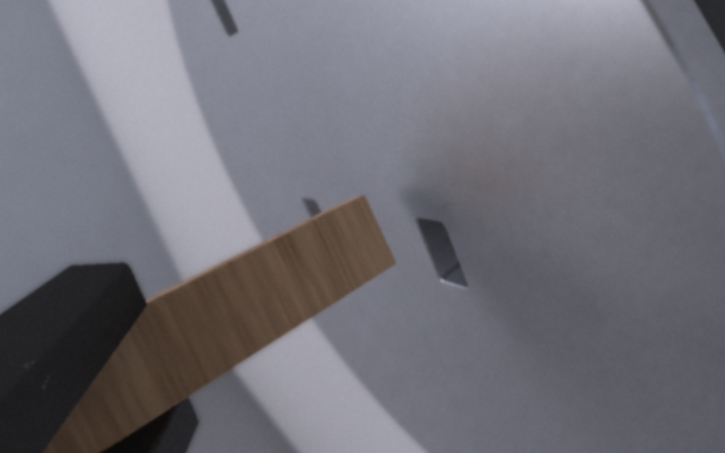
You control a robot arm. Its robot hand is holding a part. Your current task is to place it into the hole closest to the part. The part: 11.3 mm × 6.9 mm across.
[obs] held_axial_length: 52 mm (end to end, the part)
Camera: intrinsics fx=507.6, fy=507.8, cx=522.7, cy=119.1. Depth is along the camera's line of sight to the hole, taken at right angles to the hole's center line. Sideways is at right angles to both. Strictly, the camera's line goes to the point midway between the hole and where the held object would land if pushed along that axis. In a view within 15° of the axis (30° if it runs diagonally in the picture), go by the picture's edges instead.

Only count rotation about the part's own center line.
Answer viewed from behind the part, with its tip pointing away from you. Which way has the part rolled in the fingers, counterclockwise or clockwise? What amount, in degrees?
29 degrees counterclockwise
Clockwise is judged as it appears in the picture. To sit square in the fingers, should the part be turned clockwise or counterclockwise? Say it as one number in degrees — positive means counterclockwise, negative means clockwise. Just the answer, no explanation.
-29
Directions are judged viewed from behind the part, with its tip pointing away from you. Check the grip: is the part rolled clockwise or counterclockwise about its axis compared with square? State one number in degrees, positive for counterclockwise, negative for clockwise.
29
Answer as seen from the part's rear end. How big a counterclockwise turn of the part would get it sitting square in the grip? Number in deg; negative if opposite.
-29
